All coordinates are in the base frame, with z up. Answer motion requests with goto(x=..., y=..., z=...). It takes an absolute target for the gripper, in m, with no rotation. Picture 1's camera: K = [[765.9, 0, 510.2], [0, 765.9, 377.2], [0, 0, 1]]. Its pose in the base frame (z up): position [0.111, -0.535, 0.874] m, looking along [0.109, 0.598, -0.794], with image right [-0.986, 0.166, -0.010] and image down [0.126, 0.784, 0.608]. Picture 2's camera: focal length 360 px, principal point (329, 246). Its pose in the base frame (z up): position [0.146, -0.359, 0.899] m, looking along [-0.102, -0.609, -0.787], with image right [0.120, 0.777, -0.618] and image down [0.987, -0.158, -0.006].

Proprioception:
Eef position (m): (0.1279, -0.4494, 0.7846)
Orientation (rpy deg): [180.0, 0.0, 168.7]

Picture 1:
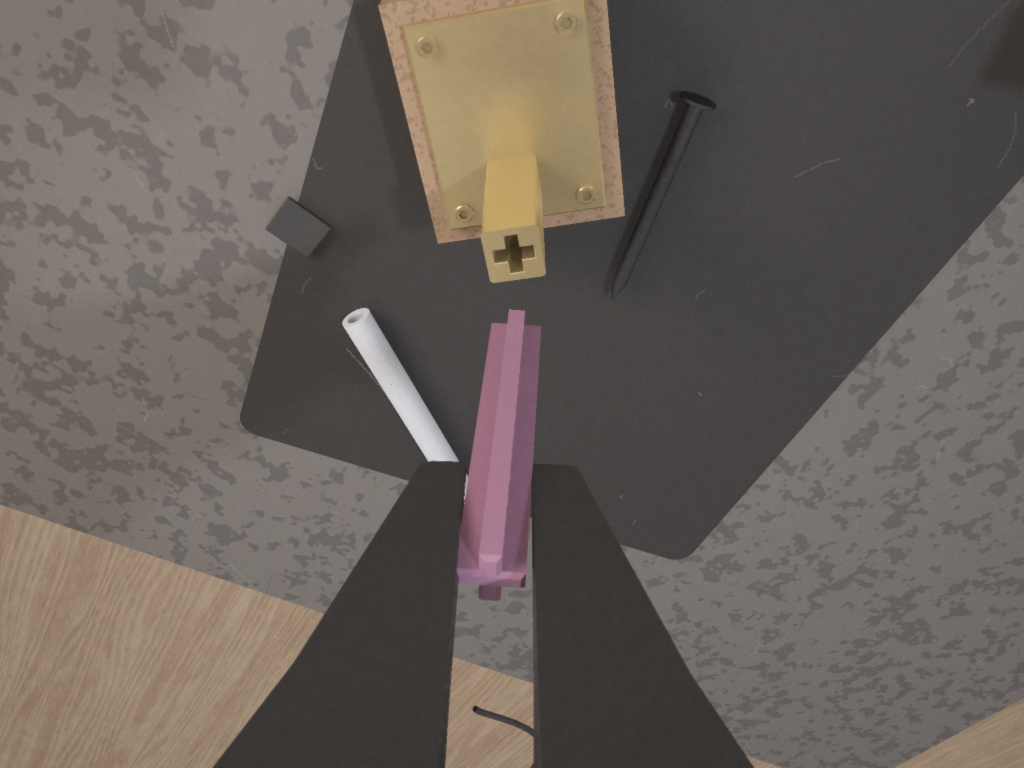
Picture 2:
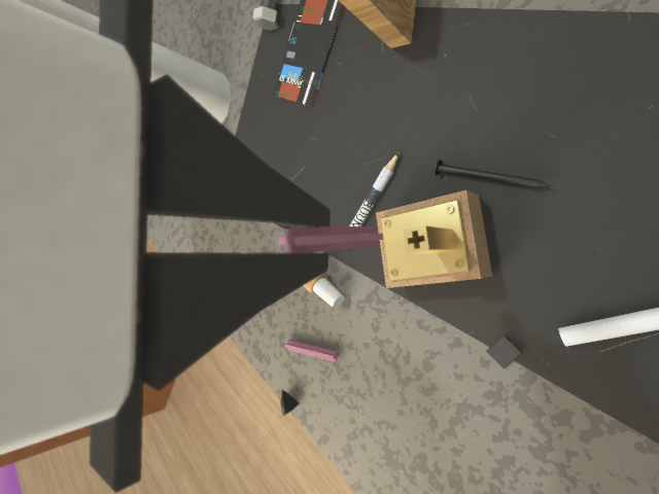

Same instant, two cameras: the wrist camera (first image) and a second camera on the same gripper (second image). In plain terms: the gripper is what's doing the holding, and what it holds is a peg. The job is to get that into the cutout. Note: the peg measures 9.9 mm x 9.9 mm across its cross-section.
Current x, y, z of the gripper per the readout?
(0.1279, -0.4494, 0.7846)
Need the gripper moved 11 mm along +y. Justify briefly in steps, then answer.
Now at (0.1279, -0.4494, 0.7846)
Move by (0.0000, 0.0110, 0.0000)
x: 0.1279 + 0.0000 = 0.1279
y: -0.4494 + 0.0110 = -0.4384
z: 0.7846 + 0.0000 = 0.7846
Answer: goto(x=0.1279, y=-0.4384, z=0.7846)
